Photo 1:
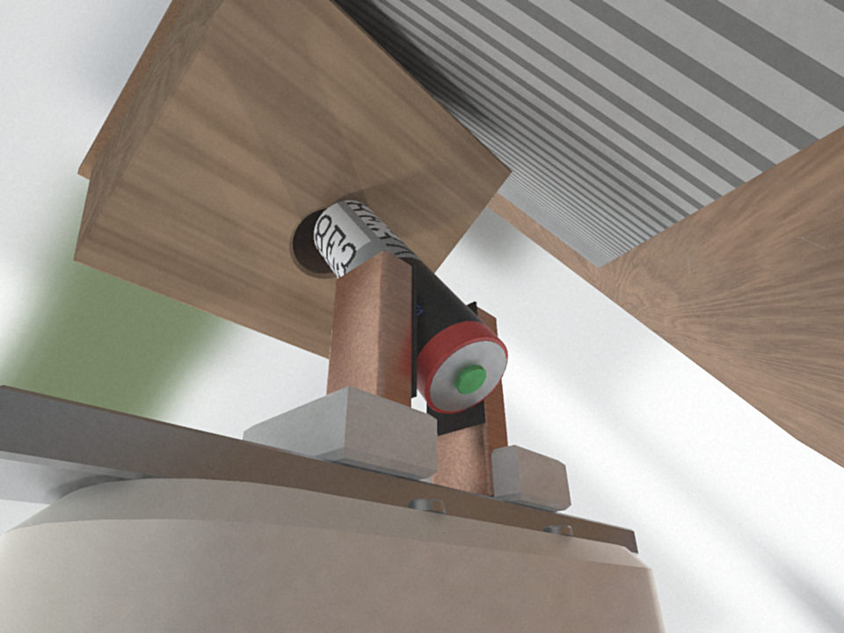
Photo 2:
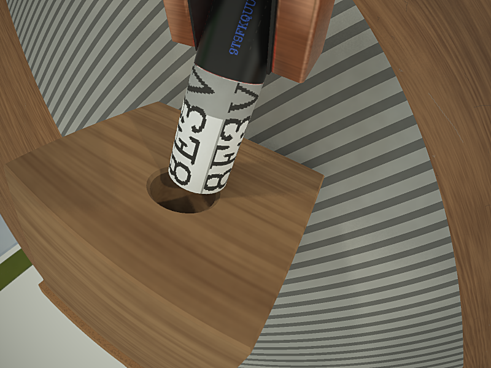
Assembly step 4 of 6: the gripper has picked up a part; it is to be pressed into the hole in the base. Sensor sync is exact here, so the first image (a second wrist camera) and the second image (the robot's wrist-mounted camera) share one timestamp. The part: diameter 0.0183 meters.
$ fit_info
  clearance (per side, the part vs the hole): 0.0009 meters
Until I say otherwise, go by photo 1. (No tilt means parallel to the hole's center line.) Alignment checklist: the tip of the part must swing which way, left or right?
right

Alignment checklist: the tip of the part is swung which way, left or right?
left

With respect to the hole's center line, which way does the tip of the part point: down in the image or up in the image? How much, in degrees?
up, 2.0 deg

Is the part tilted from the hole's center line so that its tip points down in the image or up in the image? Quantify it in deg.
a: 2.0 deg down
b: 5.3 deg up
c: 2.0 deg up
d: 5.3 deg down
c

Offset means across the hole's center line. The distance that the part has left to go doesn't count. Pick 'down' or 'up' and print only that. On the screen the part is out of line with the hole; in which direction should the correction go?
down
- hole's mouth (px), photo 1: [329, 243]
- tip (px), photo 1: [345, 231]
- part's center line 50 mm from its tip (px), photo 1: [431, 332]
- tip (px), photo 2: [197, 174]
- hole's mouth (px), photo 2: [183, 187]
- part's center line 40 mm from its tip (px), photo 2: [237, 46]
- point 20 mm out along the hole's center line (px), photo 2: [195, 126]
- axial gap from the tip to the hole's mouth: 2 mm
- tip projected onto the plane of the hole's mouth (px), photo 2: [196, 180]
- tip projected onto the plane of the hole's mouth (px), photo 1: [343, 228]

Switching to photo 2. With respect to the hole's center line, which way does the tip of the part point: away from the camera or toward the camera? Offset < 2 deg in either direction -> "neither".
neither
